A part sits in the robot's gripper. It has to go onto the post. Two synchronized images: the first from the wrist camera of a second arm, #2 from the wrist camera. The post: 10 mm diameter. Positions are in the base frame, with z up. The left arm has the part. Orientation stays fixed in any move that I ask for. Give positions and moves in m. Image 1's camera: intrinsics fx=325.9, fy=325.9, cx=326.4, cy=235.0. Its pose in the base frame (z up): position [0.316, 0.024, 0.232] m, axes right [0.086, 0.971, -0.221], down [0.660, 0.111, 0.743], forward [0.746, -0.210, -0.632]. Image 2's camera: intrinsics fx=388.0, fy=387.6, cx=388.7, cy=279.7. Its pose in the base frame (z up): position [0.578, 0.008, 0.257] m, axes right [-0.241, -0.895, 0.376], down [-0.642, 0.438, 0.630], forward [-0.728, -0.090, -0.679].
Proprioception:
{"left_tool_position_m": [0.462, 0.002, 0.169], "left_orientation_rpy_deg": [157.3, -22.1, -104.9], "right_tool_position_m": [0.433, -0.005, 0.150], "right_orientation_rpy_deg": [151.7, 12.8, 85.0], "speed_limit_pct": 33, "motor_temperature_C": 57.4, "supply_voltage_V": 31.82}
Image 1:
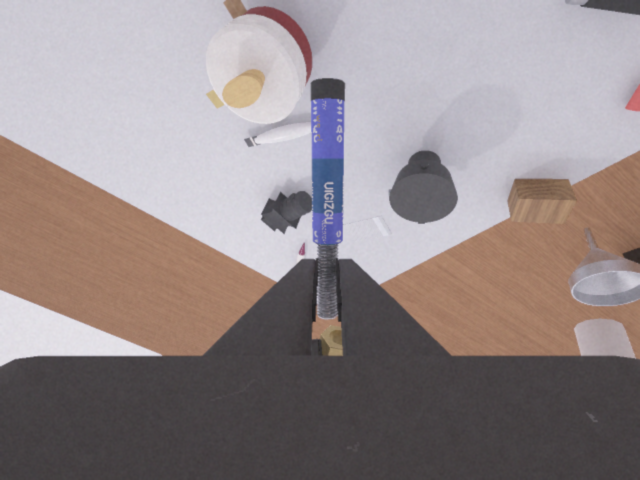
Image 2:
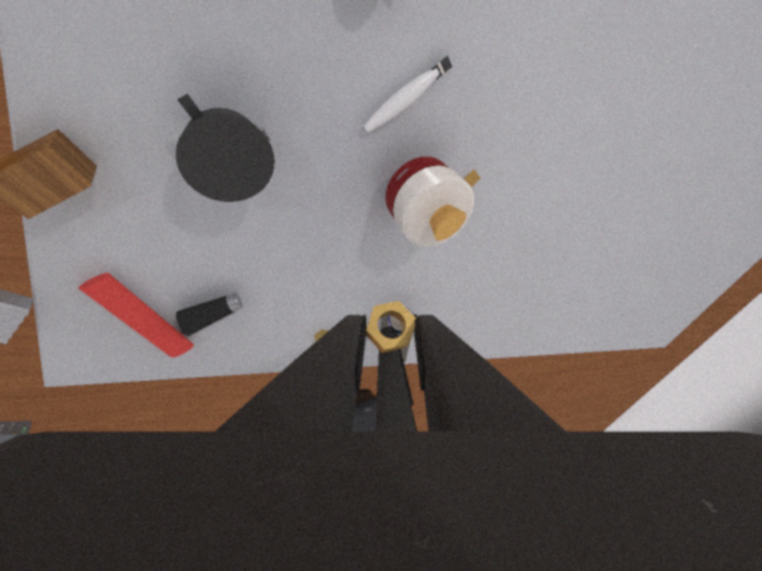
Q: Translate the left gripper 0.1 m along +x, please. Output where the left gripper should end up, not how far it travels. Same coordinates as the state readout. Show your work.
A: Now at [0.462, 0.002, 0.169]
Move by [0.100, 0.000, 0.000]
x: 0.462 + 0.100 = 0.562
y: 0.002 + 0.000 = 0.002
z: 0.169 + 0.000 = 0.169
So: [0.562, 0.002, 0.169]
